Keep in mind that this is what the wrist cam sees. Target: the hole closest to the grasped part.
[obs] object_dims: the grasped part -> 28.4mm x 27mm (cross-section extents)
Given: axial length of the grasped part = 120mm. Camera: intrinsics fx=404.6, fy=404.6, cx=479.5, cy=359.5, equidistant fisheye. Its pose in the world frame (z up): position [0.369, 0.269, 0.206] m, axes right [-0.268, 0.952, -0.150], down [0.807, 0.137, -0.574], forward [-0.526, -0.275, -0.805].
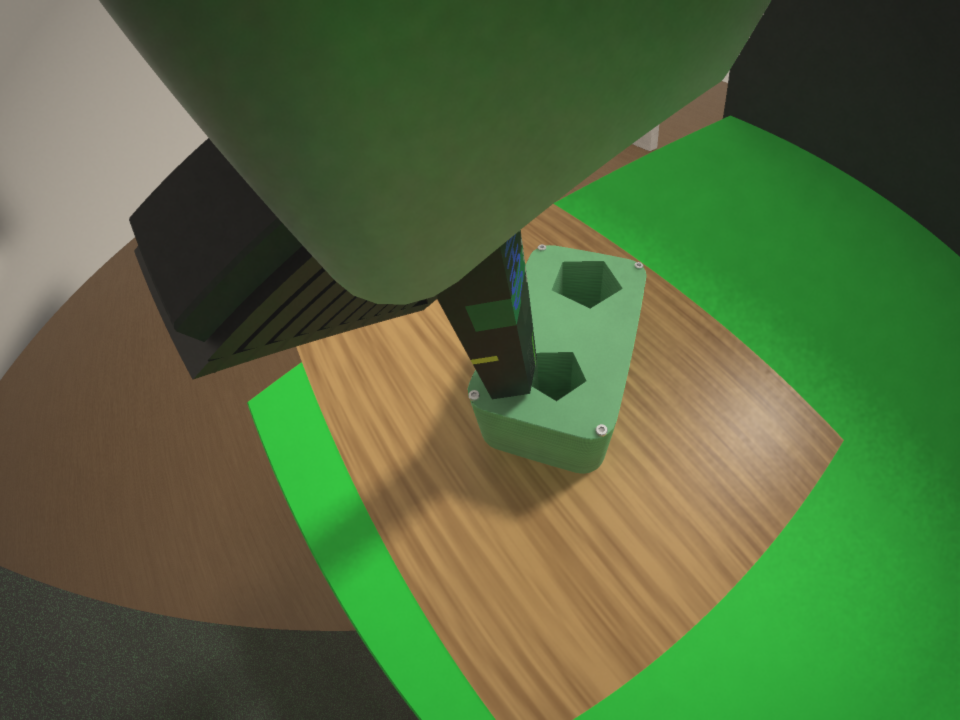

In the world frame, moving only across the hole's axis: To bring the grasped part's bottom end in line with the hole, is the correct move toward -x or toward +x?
-x
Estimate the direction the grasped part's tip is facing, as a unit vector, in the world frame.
[-0.25, -0.04, -0.97]
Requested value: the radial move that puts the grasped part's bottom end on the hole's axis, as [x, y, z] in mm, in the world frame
[-6.0, 21.4, 0.0]
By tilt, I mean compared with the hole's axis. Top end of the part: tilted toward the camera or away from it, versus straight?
Toward
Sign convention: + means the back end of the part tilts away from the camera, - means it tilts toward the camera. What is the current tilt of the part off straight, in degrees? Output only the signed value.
-14.5
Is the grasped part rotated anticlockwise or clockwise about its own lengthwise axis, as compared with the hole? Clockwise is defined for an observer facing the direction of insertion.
clockwise
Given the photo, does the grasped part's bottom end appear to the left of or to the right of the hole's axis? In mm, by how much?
22 mm left
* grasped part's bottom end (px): [507, 371]
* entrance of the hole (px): [555, 373]
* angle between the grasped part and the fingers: 14.1°
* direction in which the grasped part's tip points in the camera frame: [0.17, 0.35, 0.92]
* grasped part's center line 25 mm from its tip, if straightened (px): [502, 338]
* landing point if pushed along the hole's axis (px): [508, 377]
